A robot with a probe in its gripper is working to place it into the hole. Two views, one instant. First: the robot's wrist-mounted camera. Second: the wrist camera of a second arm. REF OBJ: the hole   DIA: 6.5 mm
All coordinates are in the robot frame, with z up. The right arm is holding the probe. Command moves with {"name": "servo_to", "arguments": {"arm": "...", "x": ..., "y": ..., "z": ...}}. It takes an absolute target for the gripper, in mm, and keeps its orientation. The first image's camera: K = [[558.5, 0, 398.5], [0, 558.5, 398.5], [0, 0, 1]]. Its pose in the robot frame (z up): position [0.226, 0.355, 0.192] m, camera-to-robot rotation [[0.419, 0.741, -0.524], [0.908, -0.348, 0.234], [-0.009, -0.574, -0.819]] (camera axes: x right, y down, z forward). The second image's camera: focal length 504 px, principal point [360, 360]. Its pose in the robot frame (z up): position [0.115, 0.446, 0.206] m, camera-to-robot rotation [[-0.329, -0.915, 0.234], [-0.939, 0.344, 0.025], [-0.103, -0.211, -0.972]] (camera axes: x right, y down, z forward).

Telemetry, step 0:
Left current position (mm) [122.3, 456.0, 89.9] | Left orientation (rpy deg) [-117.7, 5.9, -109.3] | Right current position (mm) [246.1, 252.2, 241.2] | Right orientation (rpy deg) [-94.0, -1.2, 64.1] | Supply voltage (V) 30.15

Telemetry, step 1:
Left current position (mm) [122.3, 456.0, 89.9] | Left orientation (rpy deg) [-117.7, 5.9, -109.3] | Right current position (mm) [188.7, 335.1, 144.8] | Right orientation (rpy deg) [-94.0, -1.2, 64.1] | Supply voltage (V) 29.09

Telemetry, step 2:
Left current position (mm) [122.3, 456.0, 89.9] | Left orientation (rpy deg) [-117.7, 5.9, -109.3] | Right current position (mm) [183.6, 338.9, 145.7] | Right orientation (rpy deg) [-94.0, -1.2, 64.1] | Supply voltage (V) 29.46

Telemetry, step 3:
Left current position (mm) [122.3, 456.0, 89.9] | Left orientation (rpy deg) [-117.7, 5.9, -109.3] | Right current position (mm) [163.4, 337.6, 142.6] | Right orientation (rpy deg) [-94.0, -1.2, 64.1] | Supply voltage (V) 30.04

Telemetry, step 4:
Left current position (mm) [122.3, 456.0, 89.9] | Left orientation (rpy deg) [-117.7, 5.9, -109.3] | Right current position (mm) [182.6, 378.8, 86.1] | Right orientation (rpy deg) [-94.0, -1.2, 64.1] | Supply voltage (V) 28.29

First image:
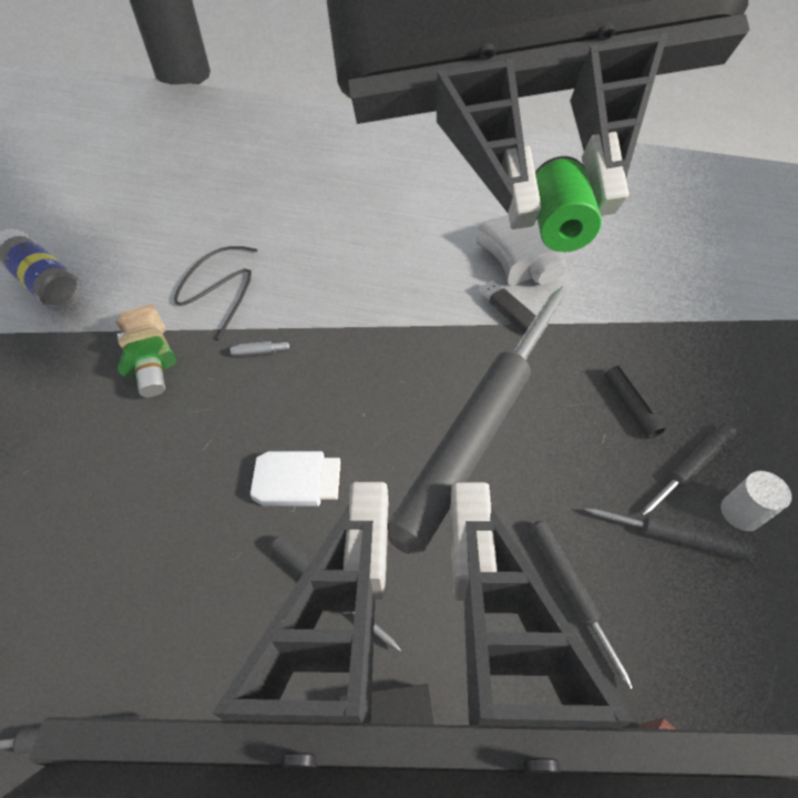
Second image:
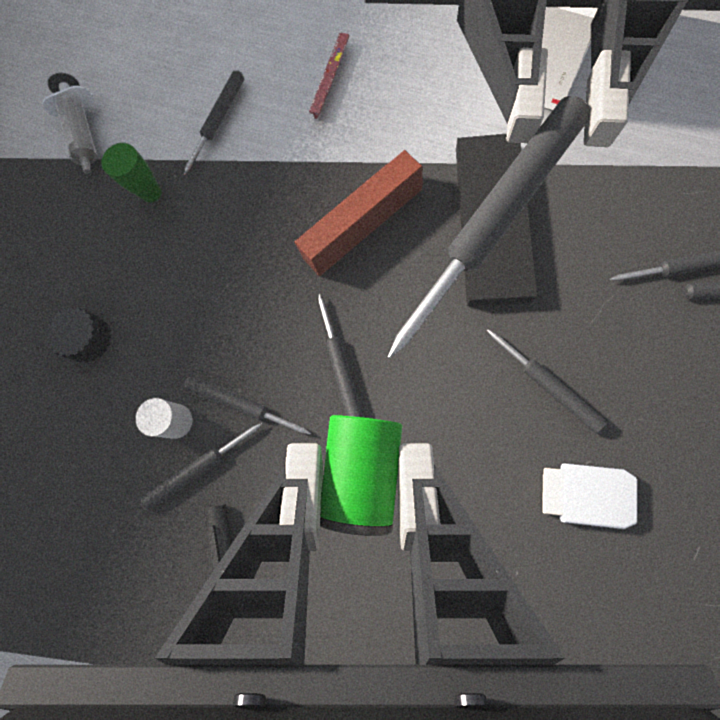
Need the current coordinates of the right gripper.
[182.6, 378.8, 86.1]
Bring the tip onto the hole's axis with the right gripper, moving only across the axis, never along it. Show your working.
Now at [182.6, 378.8, 86.1]
Move by [1.2, 3.0, 6.9]
x: 182.6 + 1.2 = 183.8
y: 378.8 + 3.0 = 381.8
z: 86.1 + 6.9 = 93.0
Final answer: {"name": "servo_to", "arguments": {"arm": "right", "x": 183.8, "y": 381.8, "z": 93.0}}
